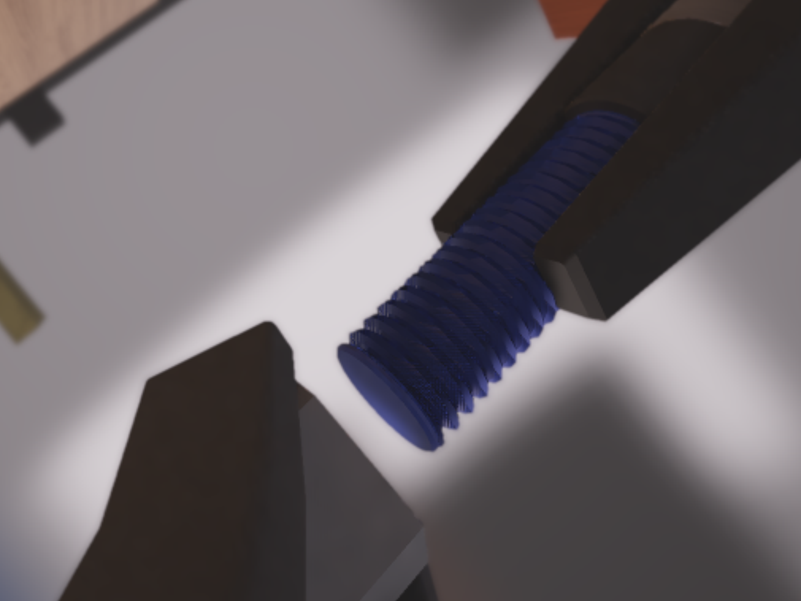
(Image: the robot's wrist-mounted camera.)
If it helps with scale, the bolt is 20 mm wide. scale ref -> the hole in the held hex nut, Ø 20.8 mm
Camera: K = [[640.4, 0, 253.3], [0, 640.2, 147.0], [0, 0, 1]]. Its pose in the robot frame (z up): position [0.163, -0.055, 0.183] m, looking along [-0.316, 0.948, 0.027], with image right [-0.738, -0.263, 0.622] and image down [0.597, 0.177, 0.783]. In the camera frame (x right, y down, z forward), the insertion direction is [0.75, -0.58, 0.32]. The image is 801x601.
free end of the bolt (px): [380, 400]
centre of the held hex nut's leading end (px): [336, 446]
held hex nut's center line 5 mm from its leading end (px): [311, 473]
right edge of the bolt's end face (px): [429, 451]
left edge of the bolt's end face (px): [336, 352]
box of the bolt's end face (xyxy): [336, 350, 430, 452]
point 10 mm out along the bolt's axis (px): [331, 450]
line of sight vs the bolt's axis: 78 degrees
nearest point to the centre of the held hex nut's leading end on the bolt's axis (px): [336, 446]
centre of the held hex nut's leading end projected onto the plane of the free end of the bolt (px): [381, 400]
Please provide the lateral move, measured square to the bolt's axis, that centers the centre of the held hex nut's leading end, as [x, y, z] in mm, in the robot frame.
[0.0, 0.0, -0.1]
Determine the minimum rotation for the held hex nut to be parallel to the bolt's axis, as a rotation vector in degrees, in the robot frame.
[0, 0, 0]
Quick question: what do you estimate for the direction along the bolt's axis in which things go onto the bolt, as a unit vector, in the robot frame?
[-1.00, 0.00, 0.02]
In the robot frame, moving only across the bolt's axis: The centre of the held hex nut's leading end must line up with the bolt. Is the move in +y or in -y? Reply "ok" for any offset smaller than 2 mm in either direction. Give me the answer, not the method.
ok
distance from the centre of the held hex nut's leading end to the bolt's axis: 0.1 mm
